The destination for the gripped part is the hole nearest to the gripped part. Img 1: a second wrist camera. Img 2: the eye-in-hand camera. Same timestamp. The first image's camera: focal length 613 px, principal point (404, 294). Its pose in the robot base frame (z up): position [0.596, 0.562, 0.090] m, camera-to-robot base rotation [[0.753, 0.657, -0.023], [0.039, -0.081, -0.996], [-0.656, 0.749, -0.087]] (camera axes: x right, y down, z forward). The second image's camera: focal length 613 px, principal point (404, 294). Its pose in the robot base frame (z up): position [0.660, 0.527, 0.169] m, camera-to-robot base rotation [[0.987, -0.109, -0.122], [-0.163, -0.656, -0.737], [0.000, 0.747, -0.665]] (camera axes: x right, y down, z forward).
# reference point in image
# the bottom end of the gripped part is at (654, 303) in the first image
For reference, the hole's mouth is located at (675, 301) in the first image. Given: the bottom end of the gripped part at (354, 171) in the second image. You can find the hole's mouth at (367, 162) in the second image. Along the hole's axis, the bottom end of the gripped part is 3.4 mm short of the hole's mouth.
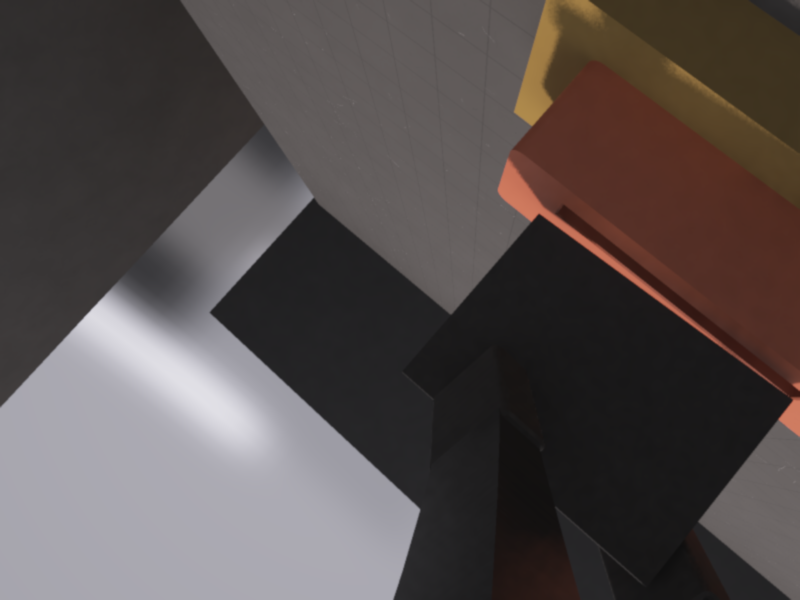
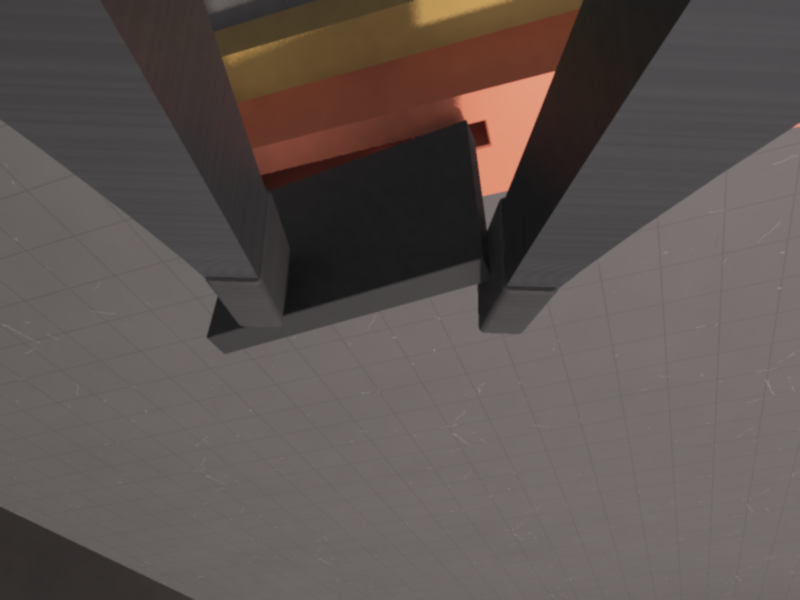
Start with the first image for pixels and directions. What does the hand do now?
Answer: Twist the gripped part 7° clockwise, as seen from its rear end. Shift the gripped part 3 mm right and 1 mm away from the camera. Then slide it straight in.
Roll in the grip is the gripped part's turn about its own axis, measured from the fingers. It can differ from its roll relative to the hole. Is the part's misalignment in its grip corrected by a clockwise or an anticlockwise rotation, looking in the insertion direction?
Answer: Clockwise
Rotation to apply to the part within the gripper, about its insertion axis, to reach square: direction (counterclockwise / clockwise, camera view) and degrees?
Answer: clockwise, 26°
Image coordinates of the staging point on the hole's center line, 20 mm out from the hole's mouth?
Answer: (614, 374)
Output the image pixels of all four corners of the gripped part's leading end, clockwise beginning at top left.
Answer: (539, 212), (794, 399), (778, 401), (537, 223)
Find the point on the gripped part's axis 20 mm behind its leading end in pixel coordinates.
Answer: (593, 377)
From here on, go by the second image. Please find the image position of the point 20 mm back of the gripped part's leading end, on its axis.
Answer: (349, 226)
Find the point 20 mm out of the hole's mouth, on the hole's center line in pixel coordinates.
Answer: (363, 215)
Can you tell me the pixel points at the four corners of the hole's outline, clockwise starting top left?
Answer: (250, 178), (484, 121), (490, 145), (262, 199)
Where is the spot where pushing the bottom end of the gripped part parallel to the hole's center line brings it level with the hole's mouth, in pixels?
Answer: (355, 163)
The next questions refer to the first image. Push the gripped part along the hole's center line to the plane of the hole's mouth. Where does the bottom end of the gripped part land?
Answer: (664, 291)
